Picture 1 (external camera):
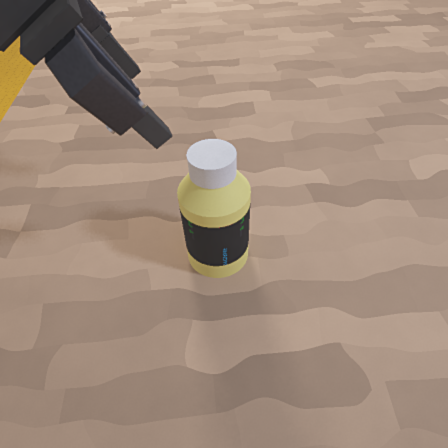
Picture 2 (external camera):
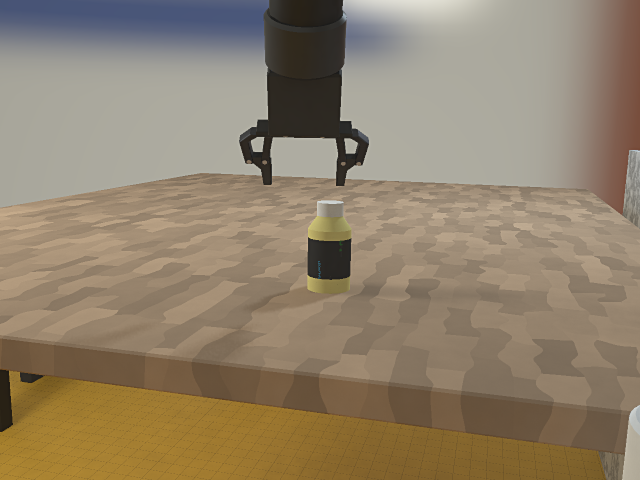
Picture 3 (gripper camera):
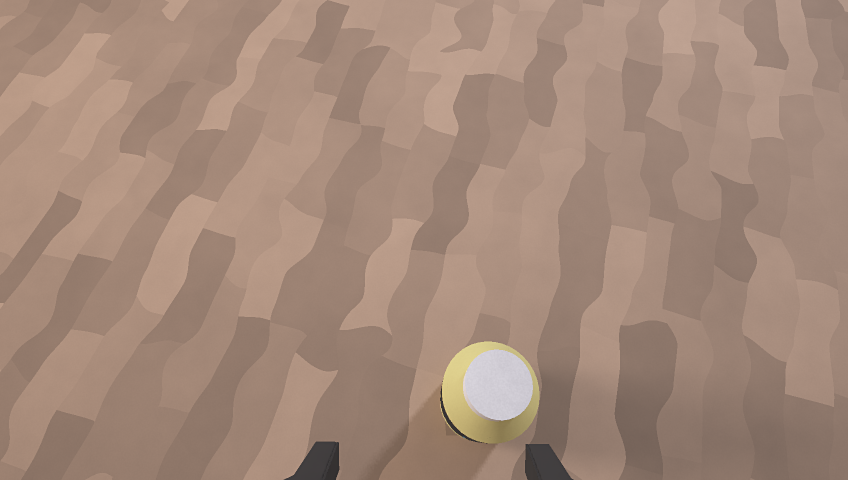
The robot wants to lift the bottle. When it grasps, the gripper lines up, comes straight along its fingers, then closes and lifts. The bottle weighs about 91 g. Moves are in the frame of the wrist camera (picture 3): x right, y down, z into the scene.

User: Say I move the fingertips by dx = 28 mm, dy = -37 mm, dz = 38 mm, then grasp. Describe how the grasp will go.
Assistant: The fingers miss it, and close on air.
